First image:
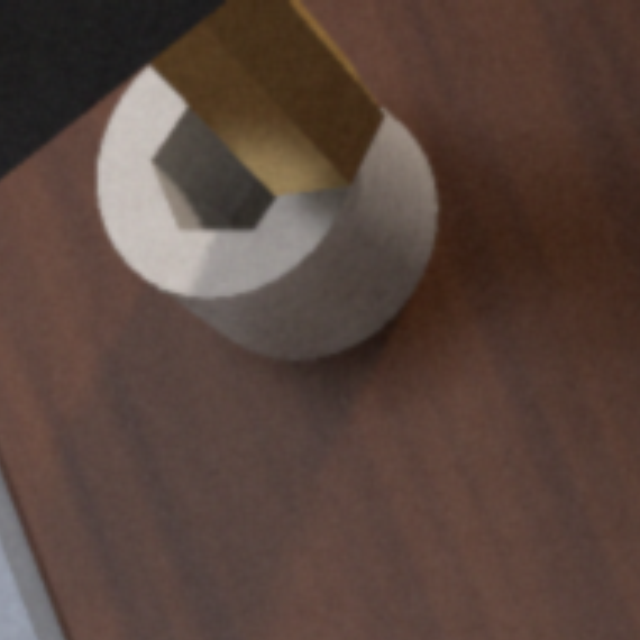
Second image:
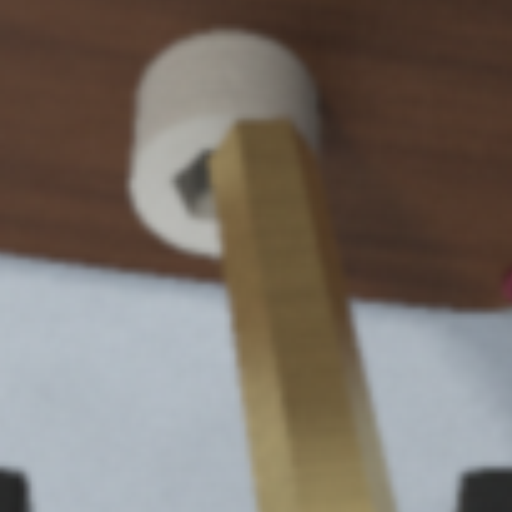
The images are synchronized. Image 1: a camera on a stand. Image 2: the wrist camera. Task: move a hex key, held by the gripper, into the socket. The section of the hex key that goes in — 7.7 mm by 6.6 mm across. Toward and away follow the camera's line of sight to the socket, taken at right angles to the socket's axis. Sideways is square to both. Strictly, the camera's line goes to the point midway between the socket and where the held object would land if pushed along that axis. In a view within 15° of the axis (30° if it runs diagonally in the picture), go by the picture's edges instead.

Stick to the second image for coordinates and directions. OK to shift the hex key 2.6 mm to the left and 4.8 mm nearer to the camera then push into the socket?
No. That move goes the wrong way. Swing the hex key's tail end 5 degrees to the left and 5 degrees further from the camera, pivoting on its tip. Turn it 10 degrees clockwise, as seen from its tail end. Move the hex key 2.6 mm to the left and 4.8 mm further from the camera. Then slide it straight in.
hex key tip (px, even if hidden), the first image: (312, 128)
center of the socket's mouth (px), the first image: (225, 160)
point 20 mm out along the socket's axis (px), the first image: (38, 11)
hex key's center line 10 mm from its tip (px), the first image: (249, 58)
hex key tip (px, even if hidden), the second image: (261, 153)
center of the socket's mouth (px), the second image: (226, 187)
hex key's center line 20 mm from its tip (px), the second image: (294, 332)
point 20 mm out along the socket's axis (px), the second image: (223, 384)
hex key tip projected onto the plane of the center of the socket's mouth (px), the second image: (261, 138)
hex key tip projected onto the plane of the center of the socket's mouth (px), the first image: (326, 139)
